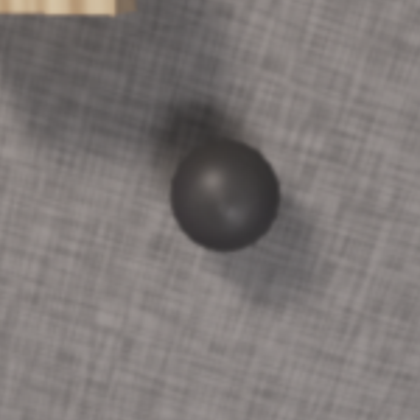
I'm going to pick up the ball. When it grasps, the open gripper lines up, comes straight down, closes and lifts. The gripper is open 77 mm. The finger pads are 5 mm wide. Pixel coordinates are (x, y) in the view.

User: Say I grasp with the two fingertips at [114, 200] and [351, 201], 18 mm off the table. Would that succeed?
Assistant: Yes
